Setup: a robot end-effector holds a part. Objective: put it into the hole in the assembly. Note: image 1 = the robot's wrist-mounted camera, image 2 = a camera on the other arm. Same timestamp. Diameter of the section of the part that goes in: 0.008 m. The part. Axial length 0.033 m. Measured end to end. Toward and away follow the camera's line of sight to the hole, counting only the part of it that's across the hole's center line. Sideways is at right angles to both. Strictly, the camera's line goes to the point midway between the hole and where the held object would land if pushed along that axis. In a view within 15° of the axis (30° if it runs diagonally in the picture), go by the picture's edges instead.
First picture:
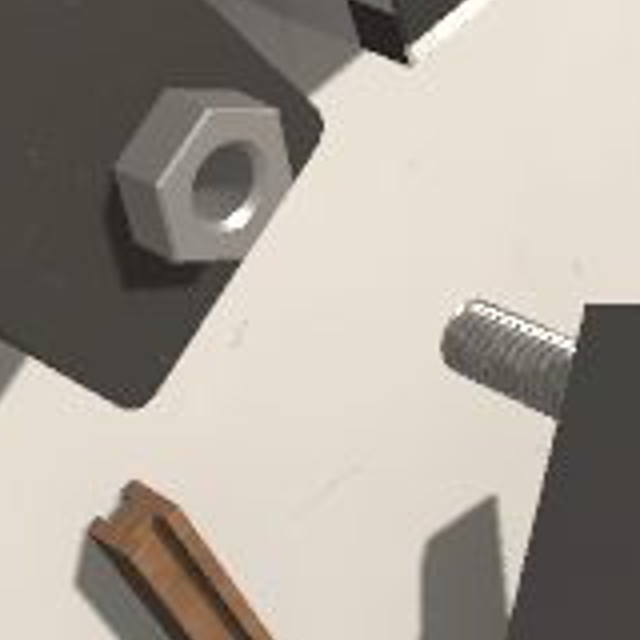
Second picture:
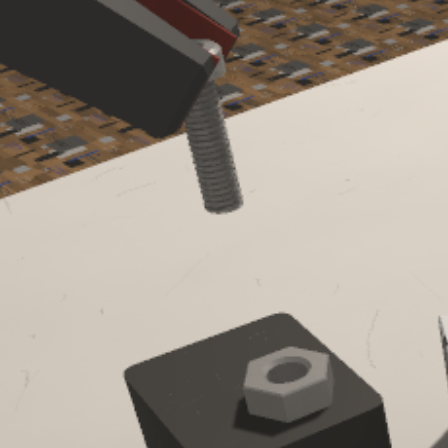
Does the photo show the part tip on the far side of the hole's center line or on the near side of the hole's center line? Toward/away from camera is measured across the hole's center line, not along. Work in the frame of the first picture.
Near side

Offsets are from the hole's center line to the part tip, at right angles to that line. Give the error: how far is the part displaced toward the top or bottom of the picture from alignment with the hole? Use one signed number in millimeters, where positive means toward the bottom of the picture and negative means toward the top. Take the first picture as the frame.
+3 mm

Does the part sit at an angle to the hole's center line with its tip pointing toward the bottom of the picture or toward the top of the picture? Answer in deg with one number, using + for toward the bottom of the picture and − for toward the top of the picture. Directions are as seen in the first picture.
1

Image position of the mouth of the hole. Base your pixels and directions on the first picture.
[229, 186]

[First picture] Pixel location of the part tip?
[466, 334]

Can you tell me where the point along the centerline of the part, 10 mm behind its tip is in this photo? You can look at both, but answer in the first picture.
[540, 368]

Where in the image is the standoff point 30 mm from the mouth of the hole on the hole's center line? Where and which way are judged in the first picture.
[424, 279]

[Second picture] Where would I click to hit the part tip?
[224, 206]

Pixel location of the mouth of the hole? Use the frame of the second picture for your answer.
[286, 369]

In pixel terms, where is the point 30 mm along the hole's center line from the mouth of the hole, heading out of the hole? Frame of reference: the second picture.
[257, 249]

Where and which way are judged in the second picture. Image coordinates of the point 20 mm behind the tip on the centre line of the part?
[201, 112]

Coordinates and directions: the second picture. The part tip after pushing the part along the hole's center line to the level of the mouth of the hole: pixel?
[265, 370]

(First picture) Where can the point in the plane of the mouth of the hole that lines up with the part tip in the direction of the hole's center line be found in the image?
[197, 203]
